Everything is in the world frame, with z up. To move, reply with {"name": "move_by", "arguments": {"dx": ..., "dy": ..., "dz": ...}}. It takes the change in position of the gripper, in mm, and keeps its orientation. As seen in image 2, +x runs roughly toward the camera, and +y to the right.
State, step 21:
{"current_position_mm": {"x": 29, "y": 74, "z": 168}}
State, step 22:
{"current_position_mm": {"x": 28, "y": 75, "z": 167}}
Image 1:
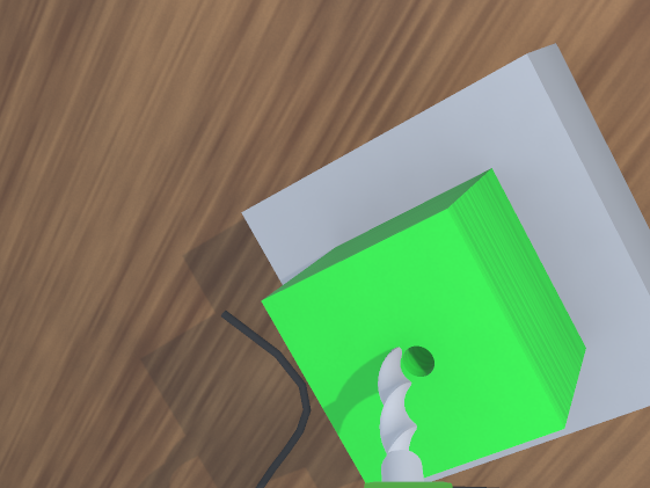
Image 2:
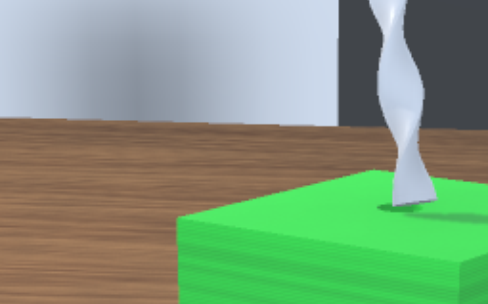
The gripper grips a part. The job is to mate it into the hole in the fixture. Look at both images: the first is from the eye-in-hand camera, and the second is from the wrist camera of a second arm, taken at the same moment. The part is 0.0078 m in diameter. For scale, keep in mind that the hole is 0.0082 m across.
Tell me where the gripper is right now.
{"x": 28, "y": 75, "z": 167}
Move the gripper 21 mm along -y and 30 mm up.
{"name": "move_by", "arguments": {"dx": 0, "dy": -21, "dz": 30}}
